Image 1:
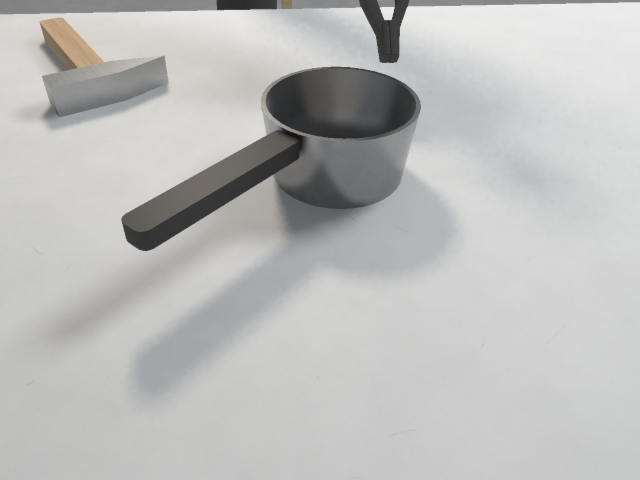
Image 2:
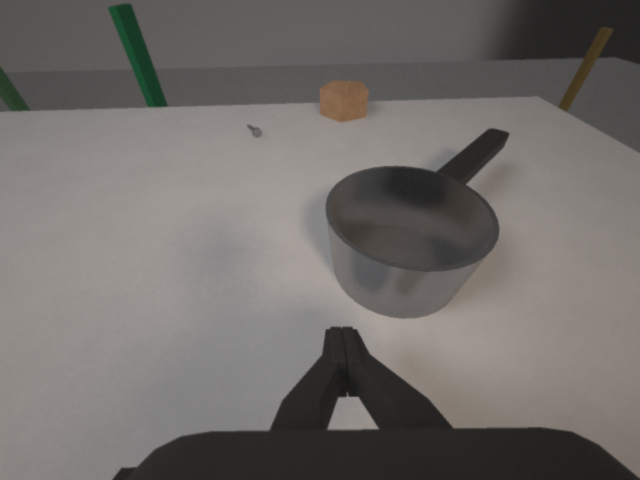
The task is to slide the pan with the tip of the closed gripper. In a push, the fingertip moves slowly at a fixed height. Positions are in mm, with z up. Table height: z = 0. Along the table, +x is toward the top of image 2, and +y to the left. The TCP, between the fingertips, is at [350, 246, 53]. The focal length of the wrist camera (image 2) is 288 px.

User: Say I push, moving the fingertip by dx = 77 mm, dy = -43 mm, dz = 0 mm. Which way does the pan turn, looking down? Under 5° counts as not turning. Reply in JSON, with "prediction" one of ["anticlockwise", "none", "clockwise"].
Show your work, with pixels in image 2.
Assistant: The push goes from [341, 340] to [397, 235].
In image 2, it goes mostly up.
The center of mass is at [405, 237]. Projected to the push's height, it's at [412, 211].
The push's line passes through the center of mass.
Pushing up, through the center of mass, slides it with almost no turn.
Answer: {"prediction": "none"}

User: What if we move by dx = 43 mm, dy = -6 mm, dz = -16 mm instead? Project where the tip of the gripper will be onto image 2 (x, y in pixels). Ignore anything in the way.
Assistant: [346, 290]

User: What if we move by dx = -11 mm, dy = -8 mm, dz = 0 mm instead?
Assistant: [359, 362]

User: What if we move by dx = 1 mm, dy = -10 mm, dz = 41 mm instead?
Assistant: [370, 290]

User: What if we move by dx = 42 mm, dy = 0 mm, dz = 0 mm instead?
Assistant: [337, 275]

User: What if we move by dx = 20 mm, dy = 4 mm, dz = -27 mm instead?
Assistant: [332, 330]

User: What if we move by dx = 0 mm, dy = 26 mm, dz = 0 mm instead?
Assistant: [289, 341]

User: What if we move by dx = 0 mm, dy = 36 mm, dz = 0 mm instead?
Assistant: [270, 341]

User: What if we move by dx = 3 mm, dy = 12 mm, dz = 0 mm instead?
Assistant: [318, 336]
